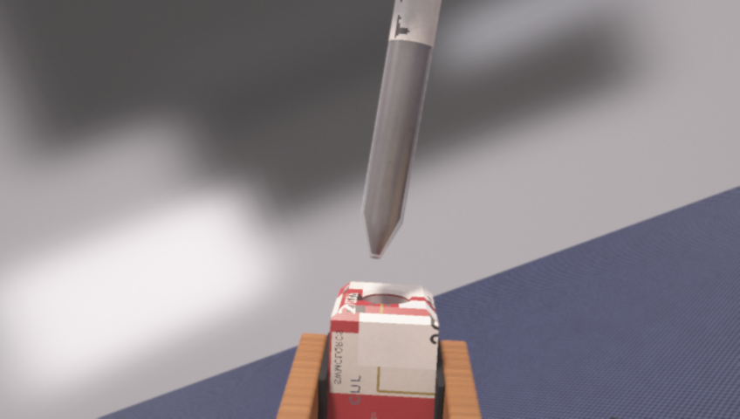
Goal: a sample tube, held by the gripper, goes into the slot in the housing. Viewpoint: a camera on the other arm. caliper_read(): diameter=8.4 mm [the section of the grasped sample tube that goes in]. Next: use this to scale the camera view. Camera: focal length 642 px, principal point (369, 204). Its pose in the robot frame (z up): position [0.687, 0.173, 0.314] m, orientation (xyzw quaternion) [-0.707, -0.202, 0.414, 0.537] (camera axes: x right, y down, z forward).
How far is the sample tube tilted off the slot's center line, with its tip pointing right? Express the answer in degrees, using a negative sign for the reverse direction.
-7.0

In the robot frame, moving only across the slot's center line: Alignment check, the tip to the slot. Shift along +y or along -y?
+y

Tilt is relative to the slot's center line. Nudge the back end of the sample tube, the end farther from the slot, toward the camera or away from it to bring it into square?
Toward the camera

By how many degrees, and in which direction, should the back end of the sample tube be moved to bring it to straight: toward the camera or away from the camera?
2.3°, toward the camera

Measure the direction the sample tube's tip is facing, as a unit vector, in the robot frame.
[-0.33, -0.40, -0.86]

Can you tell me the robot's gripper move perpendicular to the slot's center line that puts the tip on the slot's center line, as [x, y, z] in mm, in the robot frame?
[0.7, 2.4, -1.0]

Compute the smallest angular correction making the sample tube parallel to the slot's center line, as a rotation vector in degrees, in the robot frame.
[7, -3, -1]
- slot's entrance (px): (385, 296)
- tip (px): (374, 257)
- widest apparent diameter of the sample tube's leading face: 11 px
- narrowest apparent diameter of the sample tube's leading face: 2 px
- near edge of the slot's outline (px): (385, 303)
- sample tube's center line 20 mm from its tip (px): (392, 156)
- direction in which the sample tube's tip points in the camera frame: [-0.16, 0.98, 0.09]
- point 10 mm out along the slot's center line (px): (387, 247)
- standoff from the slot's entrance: 8.0 mm
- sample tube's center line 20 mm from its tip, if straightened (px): (379, 155)
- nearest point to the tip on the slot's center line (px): (387, 257)
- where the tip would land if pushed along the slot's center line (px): (373, 297)
